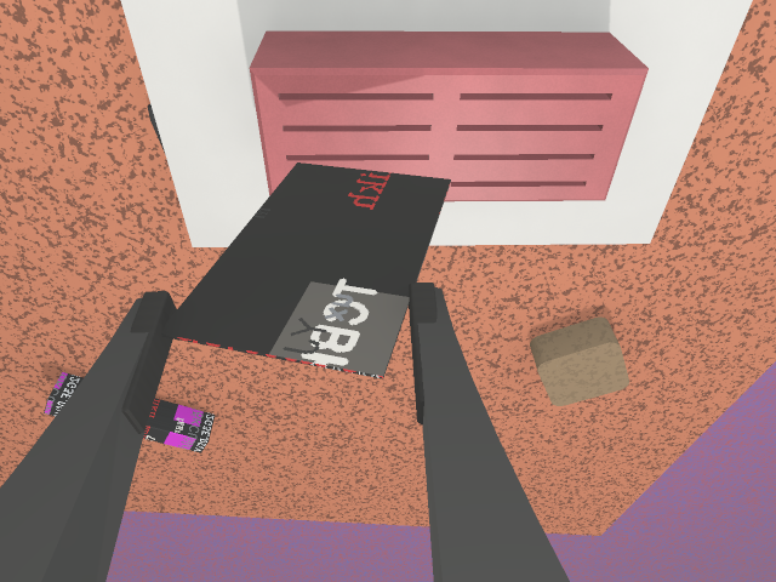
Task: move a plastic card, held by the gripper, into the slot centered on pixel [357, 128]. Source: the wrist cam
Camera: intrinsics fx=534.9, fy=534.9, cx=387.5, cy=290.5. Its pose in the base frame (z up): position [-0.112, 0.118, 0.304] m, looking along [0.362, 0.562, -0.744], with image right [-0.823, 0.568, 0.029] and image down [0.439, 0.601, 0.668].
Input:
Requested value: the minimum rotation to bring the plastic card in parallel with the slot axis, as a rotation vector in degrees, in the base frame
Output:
[-10, -13, 0]
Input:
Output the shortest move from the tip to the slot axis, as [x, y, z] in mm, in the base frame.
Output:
[3.0, -5.1, 0.0]
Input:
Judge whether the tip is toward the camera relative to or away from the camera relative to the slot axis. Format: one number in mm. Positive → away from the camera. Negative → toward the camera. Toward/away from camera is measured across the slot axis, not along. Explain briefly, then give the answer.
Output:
Tip at [372, 171], slot at [357, 128]
Gap along the axis ≈ 28.0 mm
Pushed straight in, it lands at [371, 134]
Its miss has a component of 5.7 px away from the camera
Scale that way ≈ 2.51 px/mm
Offset = 5.7 / 2.51 = 2.3 mm
Final answer: 2.3
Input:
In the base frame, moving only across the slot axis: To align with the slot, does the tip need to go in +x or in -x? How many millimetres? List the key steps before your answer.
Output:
Move right ≈ -5.4 mm, along [-0.80, 0.60, 0.00]
Move away from the camera ≈ -2.3 mm, along [0.60, 0.80, 0.00]
x: -5.4 × -0.8 + -2.3 × 0.6 = 2.9 mm
Final answer: 2.9 mm +x
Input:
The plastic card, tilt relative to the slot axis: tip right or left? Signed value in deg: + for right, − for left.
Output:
16
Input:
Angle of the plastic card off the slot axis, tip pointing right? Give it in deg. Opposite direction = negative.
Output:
16
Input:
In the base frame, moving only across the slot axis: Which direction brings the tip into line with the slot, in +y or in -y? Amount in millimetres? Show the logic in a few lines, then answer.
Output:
Move right ≈ -5.4 mm, along [-0.80, 0.60, 0.00]
Move away from the camera ≈ -2.3 mm, along [0.60, 0.80, 0.00]
y: -5.4 × 0.6 + -2.3 × 0.8 = -5.1 mm
Final answer: 5.1 mm -y
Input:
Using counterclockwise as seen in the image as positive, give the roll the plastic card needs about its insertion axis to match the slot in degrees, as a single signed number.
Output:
-2
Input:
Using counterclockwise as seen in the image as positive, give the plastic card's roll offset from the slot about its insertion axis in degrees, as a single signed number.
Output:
2
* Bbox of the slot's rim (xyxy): [282, 125, 431, 131]
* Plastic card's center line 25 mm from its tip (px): [349, 210]
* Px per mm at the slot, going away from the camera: 2.5
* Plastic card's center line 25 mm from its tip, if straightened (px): [372, 212]
